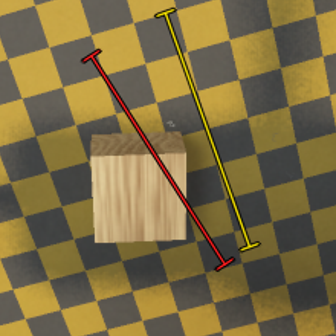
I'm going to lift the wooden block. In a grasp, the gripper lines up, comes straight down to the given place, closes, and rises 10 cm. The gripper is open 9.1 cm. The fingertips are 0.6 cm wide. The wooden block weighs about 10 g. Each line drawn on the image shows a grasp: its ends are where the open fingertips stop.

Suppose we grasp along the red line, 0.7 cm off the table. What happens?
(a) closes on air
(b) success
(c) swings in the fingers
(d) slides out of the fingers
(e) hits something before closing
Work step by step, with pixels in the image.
Open fingertips: (91, 55) and (224, 264)
Way in: clear.
The fingers overlap it by 1.1 cm from their tips.
They meet a corner or a slope.
That's too steep for friction to hold.
Answer: d
